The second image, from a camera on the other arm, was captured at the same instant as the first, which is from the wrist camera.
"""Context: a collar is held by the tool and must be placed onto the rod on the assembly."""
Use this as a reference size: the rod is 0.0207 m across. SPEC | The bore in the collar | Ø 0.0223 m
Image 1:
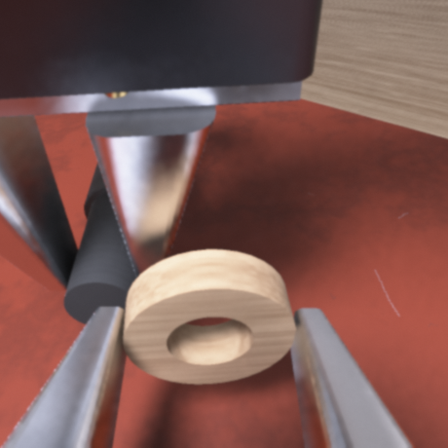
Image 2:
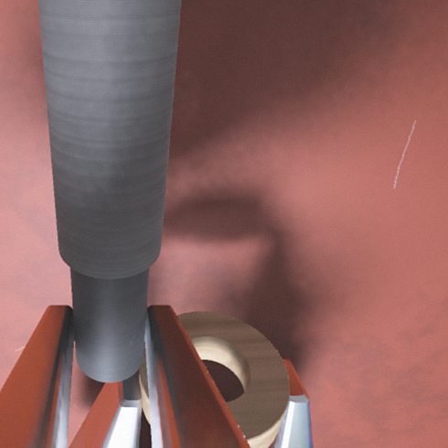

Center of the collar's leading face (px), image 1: [207, 303]
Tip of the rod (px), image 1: [100, 306]
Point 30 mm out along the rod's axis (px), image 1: [78, 412]
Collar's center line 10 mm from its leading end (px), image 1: [209, 335]
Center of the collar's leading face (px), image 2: [211, 367]
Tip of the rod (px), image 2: [109, 352]
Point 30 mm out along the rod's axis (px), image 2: [109, 410]
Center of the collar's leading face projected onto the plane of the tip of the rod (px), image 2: [213, 360]
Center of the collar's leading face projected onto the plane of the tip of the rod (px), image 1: [206, 294]
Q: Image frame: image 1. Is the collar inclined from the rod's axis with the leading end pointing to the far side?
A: No
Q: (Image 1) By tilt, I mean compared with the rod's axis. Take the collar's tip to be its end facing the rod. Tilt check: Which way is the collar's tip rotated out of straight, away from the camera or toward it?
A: The tip is rotated 2° toward the camera.
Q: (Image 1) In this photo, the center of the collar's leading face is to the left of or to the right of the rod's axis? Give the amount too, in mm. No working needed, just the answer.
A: Right, 29.7 mm
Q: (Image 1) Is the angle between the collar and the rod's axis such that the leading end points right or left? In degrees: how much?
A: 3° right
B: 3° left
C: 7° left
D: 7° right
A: B
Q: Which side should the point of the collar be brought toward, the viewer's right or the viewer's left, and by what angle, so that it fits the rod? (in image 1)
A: The viewer's right, 3°
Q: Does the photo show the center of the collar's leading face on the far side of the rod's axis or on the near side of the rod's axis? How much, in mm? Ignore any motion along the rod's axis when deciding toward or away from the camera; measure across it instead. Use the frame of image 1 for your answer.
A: Near side, 8.6 mm
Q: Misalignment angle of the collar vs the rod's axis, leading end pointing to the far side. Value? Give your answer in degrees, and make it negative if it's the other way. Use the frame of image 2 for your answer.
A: -3
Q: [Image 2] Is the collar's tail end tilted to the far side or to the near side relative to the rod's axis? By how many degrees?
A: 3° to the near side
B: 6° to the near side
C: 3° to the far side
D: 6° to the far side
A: C
